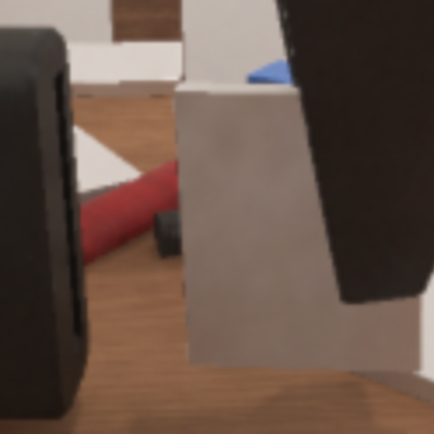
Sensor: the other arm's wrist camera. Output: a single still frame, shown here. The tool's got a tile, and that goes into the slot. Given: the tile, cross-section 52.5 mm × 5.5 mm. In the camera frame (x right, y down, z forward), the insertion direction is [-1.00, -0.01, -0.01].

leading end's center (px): (183, 228)
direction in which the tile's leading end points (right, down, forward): [-1.00, -0.02, 0.07]
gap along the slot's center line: 20.2 mm
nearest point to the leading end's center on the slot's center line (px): (183, 216)
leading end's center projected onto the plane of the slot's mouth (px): (70, 226)
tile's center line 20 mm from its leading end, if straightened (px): (295, 229)
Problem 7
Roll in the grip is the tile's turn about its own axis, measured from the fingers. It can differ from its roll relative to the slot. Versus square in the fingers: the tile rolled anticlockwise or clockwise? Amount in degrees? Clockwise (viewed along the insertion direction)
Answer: clockwise, 26.1 deg
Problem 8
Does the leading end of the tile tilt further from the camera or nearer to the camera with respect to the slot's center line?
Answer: further
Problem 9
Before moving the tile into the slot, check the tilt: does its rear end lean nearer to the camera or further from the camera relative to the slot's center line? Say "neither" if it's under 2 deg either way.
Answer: nearer
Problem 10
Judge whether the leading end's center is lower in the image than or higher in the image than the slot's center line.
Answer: lower
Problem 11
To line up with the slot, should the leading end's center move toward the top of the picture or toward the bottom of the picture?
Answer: up
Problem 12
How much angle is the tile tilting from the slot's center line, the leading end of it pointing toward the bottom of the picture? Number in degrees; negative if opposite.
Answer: -0.5
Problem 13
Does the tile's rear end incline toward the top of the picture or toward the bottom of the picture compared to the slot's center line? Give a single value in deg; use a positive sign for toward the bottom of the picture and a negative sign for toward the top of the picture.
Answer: 0.5
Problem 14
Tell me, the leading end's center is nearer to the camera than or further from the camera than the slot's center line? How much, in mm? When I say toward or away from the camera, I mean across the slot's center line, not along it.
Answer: Hard to tell from this view: somewhere between 5.0 mm nearer and 8.0 mm further. I'd look again from closer, or from another side.
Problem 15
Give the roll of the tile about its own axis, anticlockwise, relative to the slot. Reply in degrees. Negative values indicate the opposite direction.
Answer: -2.8
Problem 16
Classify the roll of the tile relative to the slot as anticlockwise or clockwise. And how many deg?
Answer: clockwise, 2.8 deg
